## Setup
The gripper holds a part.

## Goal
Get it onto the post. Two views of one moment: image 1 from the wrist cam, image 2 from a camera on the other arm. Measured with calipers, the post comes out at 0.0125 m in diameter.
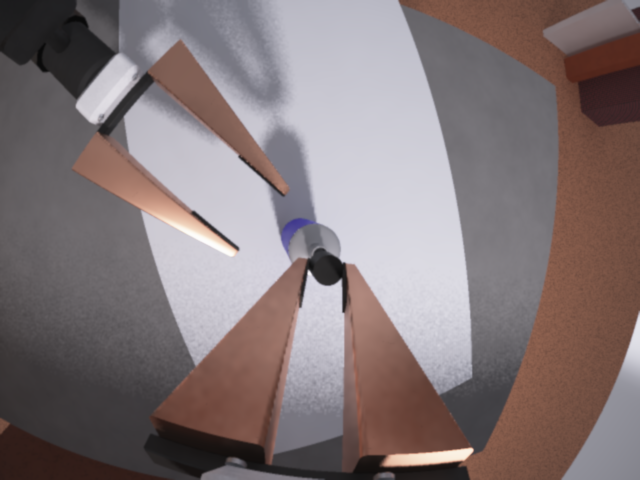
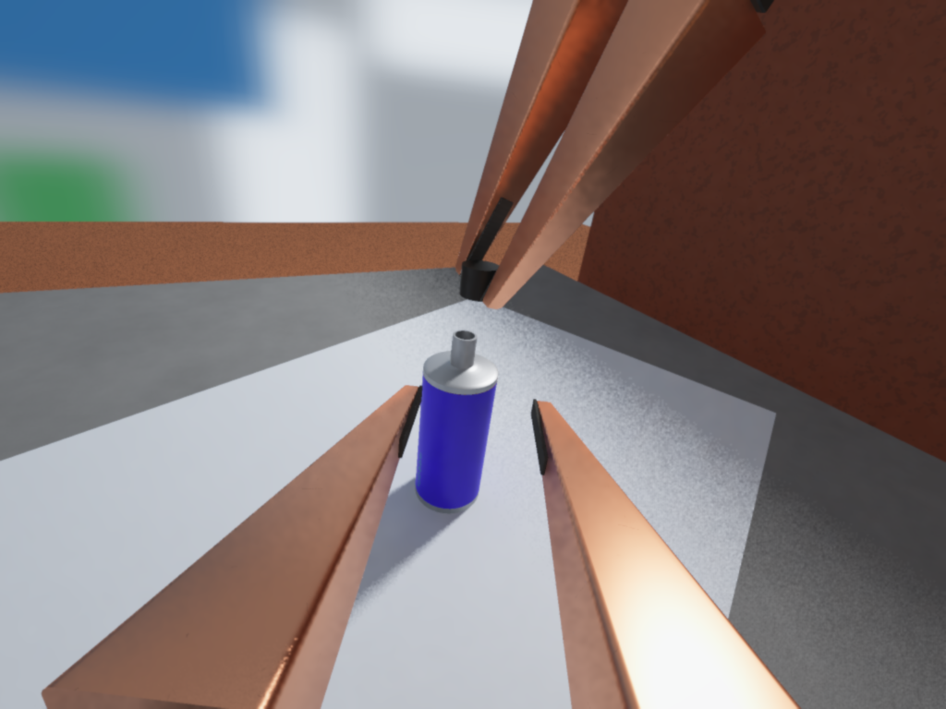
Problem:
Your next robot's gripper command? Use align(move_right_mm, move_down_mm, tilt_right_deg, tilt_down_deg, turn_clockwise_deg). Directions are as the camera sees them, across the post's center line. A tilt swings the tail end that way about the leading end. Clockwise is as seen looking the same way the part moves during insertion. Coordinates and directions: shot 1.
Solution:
align(3.1, -2.5, -2, 0, 0)
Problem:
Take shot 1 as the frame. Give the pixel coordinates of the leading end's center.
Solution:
(322, 265)
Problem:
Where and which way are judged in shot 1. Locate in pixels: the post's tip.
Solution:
(320, 254)
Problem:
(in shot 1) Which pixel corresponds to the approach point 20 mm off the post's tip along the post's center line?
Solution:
(326, 260)
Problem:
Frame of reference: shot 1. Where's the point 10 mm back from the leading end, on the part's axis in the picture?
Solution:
(326, 268)
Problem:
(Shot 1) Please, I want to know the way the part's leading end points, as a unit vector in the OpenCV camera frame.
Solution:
[-0.23, -0.10, 0.97]
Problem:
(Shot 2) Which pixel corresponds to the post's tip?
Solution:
(465, 335)
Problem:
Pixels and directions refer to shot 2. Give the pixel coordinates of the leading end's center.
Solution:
(477, 295)
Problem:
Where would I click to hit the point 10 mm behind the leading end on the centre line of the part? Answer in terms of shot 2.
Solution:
(480, 275)
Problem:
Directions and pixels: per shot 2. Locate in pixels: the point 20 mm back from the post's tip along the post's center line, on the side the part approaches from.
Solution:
(469, 297)
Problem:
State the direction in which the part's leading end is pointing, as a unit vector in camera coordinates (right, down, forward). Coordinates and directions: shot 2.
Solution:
[-0.10, 0.89, 0.45]
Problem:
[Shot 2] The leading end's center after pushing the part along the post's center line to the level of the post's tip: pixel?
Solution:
(472, 336)
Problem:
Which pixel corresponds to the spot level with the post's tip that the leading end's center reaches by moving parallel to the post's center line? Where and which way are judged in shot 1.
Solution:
(316, 258)
